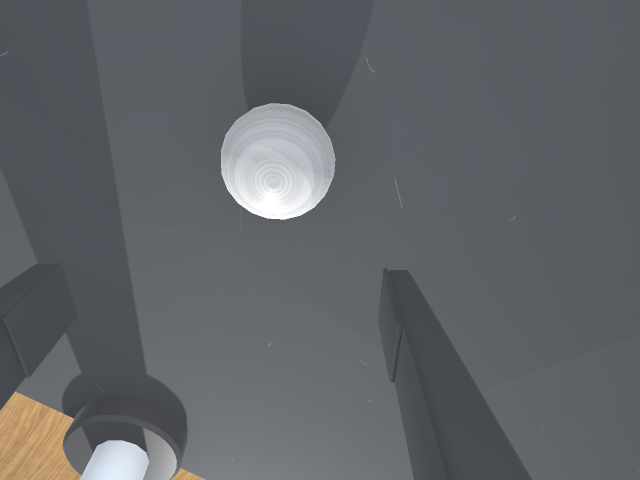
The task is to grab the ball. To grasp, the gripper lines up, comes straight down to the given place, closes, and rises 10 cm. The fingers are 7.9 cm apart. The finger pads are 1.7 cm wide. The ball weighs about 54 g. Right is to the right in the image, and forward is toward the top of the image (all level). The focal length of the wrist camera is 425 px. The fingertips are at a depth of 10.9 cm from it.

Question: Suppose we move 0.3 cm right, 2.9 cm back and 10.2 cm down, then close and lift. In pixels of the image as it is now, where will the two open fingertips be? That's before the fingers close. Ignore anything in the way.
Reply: (197, 221) and (356, 224)

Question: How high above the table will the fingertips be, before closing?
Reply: 3.9 cm

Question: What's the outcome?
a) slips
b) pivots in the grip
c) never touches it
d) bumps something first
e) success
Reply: a
